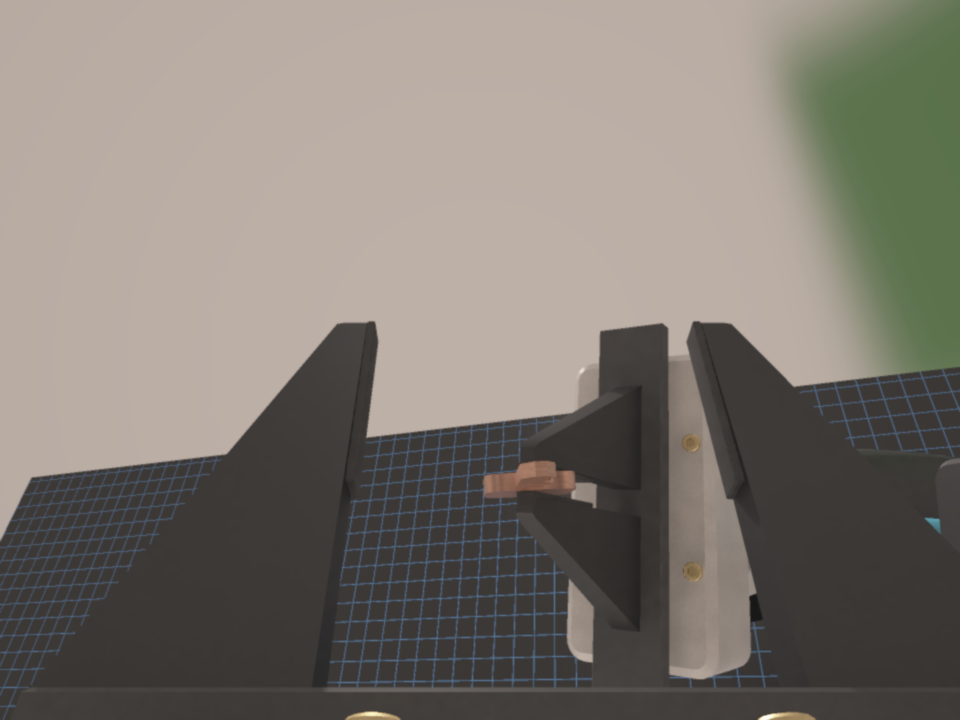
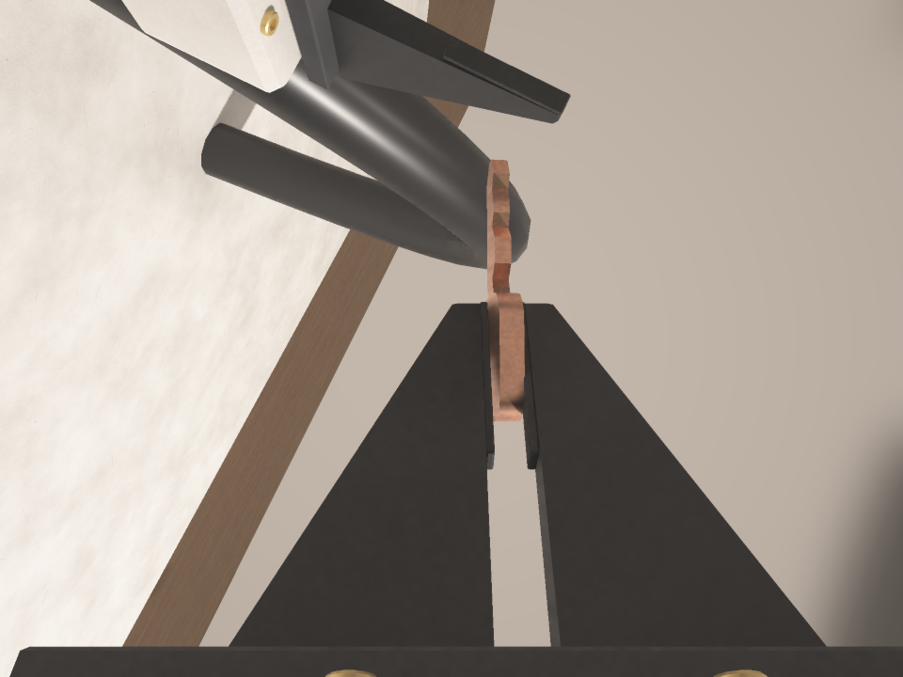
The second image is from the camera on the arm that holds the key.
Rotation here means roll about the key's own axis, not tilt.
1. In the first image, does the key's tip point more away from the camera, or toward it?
Toward
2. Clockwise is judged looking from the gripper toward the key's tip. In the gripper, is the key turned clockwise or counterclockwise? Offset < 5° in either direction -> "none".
Clockwise
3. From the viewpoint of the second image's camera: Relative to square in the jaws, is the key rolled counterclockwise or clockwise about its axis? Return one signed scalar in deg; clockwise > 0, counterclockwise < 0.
+6
